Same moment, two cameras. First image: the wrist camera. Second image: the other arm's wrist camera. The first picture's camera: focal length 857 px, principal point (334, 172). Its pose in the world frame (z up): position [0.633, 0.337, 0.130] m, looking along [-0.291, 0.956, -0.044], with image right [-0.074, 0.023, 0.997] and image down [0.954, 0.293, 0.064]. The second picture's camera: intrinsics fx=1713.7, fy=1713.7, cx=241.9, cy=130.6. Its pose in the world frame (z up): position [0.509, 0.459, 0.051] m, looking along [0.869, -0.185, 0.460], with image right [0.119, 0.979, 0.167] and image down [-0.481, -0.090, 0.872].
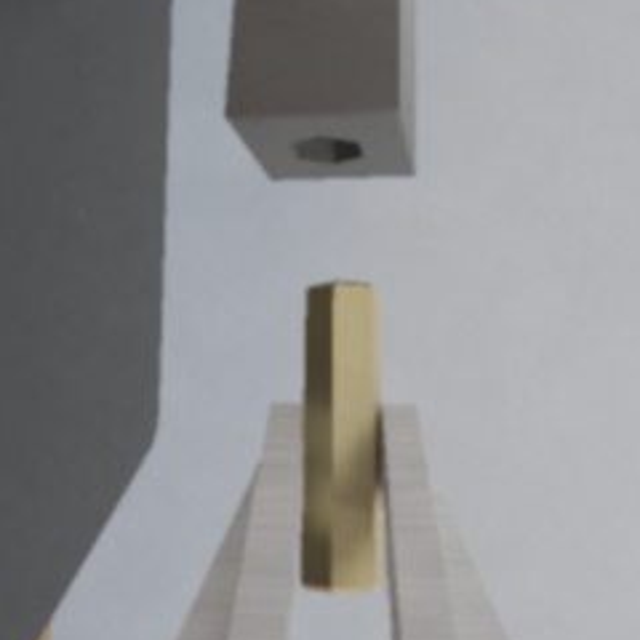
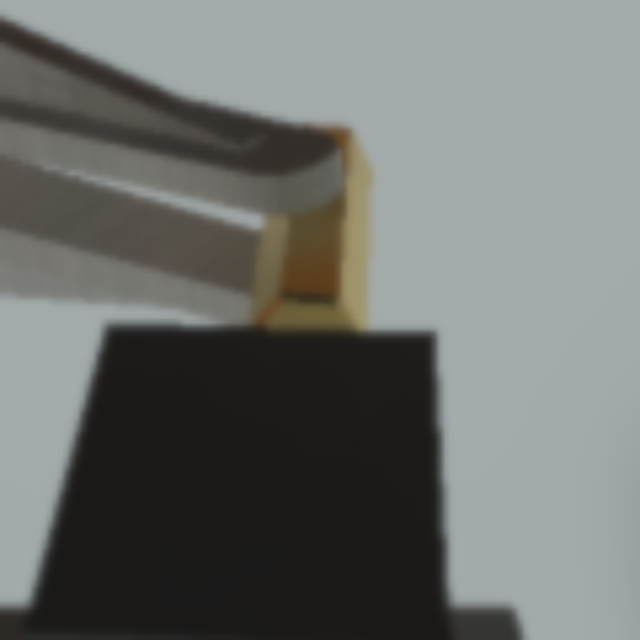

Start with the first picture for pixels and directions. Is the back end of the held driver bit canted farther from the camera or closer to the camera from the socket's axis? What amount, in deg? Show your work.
If it were straight, the held driver bit would be seen about 78° from end-on
It's seen about 78° from end-on
Its back end leans 78 - 78 = 0°
Answer: 0°
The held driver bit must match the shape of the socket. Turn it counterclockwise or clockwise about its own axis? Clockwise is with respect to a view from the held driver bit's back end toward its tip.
Clockwise
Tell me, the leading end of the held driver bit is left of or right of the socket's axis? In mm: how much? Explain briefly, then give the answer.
Tip at (343, 287), socket at (327, 150)
Gap along the axis ≈ 16.9 mm
Pushed straight in, it lands at (347, 155)
Its miss has a component of 19.8 px right
Scale that way ≈ 8.02 px/mm
Offset = 19.8 / 8.02 = 2.5 mm
Answer: Right, 2.5 mm
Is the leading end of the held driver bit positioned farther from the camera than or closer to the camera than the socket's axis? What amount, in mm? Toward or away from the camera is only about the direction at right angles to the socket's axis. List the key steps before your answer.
The first picture: tip at (343, 287), socket at (327, 150)
The second picture: tip at (305, 342), socket at (271, 450)
Let g be the gap along the axis, d the offset away from the first picture's camera, and s the offset to the right in the first picture
s ≈ 2.5 mm
In the first picture it looks 16.1 mm out along the axis: 0.93 g + 0.37 d = 16.1
In the second picture it looks 1.8 mm across the axis (right is positive): 0.96 d + 0.26 s = 1.8
Solving: g = 16.8 mm, d = 1.2 mm
Answer: Farther, 1.2 mm
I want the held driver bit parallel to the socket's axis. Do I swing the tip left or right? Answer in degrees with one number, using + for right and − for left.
1
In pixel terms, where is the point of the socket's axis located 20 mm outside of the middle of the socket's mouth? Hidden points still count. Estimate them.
(321, 311)
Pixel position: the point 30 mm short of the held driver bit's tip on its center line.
(342, 564)
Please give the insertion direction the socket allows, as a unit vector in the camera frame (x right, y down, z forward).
[0.03, -0.94, 0.34]
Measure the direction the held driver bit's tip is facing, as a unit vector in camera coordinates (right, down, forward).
[0.01, -0.94, 0.34]
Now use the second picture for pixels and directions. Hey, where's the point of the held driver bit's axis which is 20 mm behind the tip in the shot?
(317, 222)
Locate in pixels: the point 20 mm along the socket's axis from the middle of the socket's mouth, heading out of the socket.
(286, 296)
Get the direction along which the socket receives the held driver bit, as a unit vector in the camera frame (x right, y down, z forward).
[-0.07, 0.44, -0.90]
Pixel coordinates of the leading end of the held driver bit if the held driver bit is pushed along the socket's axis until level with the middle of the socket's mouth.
(295, 477)
